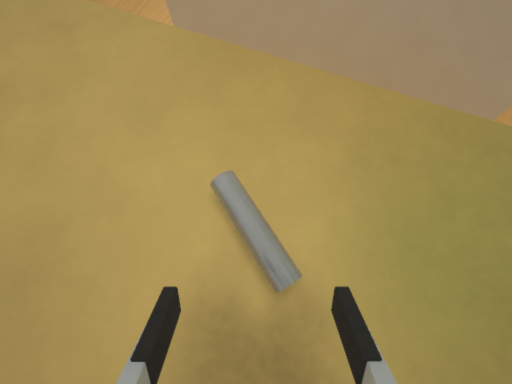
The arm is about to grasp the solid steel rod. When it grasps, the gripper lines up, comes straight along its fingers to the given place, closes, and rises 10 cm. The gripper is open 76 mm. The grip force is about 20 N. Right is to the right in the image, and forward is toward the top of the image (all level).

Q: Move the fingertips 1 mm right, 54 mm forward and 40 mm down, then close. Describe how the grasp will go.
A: It slips out of the fingers as they lift.
